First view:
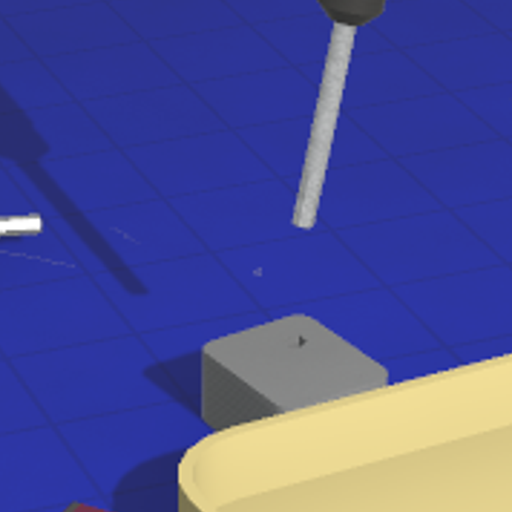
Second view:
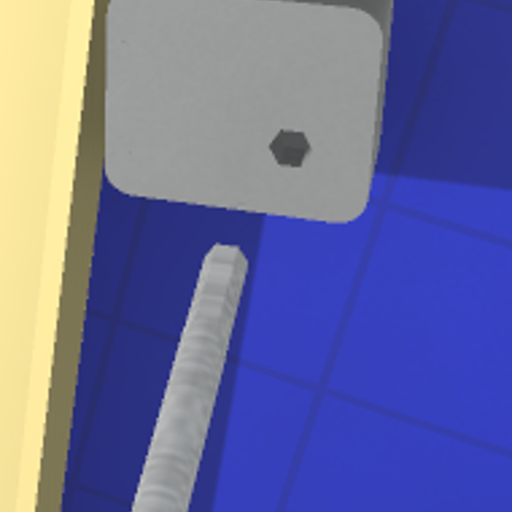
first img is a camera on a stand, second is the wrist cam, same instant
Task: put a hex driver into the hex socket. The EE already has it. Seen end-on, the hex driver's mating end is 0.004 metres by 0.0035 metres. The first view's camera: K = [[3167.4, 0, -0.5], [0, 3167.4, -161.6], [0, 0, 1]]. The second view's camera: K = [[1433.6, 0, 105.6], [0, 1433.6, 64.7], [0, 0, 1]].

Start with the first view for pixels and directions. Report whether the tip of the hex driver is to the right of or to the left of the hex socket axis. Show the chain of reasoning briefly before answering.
Leading end at [302, 225], hex socket at [294, 341]
Gap along the axis ≈ 25.1 mm
Pushed straight in, it lands at [301, 345]
Its miss has a component of 7.2 px to the right
Scale that way ≈ 5.35 px/mm
Offset = 7.2 / 5.35 = 1.3 mm
Answer: Right

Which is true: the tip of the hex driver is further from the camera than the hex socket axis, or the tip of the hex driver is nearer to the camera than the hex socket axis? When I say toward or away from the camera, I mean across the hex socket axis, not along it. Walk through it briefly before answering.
The first view: leading end at [302, 225], hex socket at [294, 341]
The second view: leading end at [227, 258], hex socket at [290, 148]
Let g be the gap along the axis, d the offset away from the first view's camera, and s the offset to the right in the first view
s ≈ 1.4 mm
In the first view it looks 21.2 mm out along the axis: 0.88 g + 0.48 d = 21.2
In the second view it looks -2.2 mm across the axis (right is positive): 0.93 d - 0.37 s = -2.2
Solving: g = 25.1 mm, d = -1.8 mm
Answer: Nearer

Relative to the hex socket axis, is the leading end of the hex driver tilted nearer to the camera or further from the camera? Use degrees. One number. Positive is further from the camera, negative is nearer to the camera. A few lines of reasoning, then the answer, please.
If it were straight, the hex driver would be seen about 63° from end-on
It's seen about 72° from end-on
Its rear end leans 72 - 63 = 9° further from the camera, so its leading end points nearer to the camera
Answer: -9

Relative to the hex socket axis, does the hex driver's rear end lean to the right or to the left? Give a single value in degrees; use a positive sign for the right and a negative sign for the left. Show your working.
Leading end at [302, 225]
30 mm back along its center line: [335, 71]
If it were straight, that would be at [303, 76]
The difference has a component of 31.8 px to the right
At about 5.51 px/mm, that's 31.8 / 5.51 = 5.8 mm
Its rear end leans asin(5.8 / 30) = 11° that way, so its leading end points to the left
Answer: 11
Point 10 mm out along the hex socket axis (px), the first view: [294, 293]
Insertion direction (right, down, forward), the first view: [0.03, 0.94, 0.33]
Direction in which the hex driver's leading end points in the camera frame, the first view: [-0.18, 0.96, 0.21]
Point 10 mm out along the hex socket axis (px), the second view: [276, 189]
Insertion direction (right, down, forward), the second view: [0.26, -0.35, 0.90]
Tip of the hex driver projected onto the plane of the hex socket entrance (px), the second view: [269, 146]
